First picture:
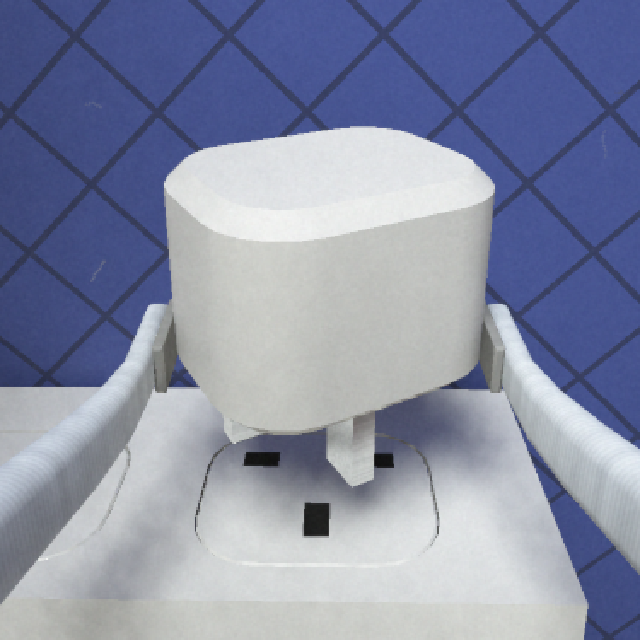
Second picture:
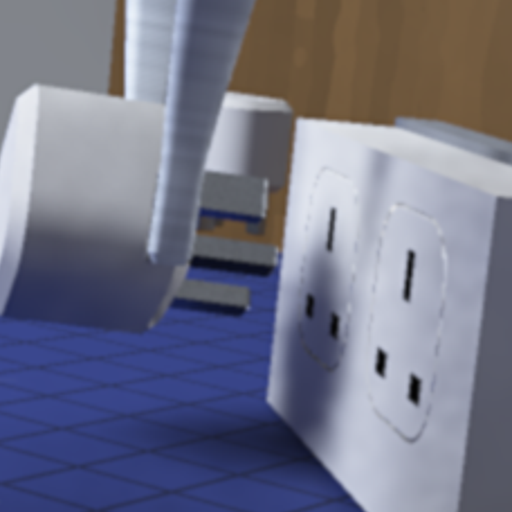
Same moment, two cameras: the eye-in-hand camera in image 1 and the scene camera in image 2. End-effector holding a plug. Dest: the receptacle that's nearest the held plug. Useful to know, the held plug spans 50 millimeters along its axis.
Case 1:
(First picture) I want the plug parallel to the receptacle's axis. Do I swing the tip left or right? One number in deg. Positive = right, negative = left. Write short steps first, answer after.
Tip at (326, 445)
50 mm back along its center line: (328, 164)
If it were straight, that would be at (325, 159)
The difference has a component of 2.7 px right
At about 6.78 px/mm, that's 2.7 / 6.78 = 0.4 mm
Its tail end leans asin(0.4 / 50) = 0° that way
So: 0

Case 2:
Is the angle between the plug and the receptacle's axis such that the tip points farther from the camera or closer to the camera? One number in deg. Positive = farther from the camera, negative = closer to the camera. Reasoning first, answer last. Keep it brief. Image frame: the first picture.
If it were straight, the plug would be seen about 55° from end-on
It's seen about 52° from end-on
Its tail end leans 55 - 52 = 3° closer to the camera, so its tip points farther from the camera
So: +3

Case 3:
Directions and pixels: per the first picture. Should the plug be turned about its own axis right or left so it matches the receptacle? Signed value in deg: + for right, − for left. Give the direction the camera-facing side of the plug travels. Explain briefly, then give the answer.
Across its tip, its midline runs from (251, 471) to (395, 420)
Matched to the receptacle, that would run from (244, 444) to (410, 446)
So it's rolled about 30° right
So: -30

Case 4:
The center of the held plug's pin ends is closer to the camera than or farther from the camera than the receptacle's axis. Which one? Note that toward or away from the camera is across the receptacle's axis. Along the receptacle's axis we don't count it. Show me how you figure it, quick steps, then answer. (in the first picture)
The first picture: tip at (326, 445), receptacle at (317, 491)
The second picture: tip at (262, 237), receptacle at (327, 267)
Let g be the gap along the axis, d the offset away from the first picture's camera, and s the offset to the right in the first picture
s ≈ 1.7 mm
In the first picture it looks 7.4 mm out along the axis: 0.79 g + 0.61 d = 7.4
In the second picture it looks -4.8 mm across the axis (down is positive): 0.99 d - 0.11 s = -4.8
Solving: g = 13.0 mm, d = -4.7 mm
So: Closer
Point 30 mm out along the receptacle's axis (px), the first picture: (316, 343)
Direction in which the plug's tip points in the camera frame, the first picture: [0.00, 0.92, 0.38]
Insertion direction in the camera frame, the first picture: [0.01, 0.94, 0.33]
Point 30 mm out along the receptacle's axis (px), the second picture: (175, 255)
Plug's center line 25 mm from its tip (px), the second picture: (135, 219)
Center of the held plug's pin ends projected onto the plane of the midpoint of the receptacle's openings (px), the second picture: (327, 242)
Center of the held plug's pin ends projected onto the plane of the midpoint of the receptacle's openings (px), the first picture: (327, 508)

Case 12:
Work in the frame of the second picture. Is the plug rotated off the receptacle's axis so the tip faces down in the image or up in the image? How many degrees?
3 deg down
